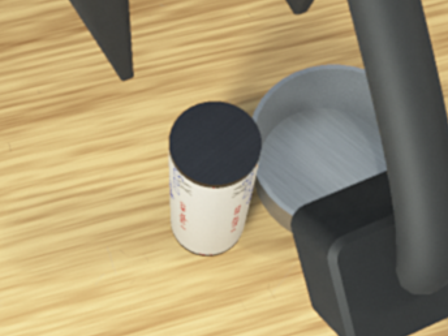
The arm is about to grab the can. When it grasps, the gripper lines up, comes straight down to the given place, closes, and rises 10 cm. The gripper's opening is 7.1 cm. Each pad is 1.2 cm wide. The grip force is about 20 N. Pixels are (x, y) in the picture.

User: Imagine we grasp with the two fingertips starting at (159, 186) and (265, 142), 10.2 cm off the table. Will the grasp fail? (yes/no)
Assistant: no
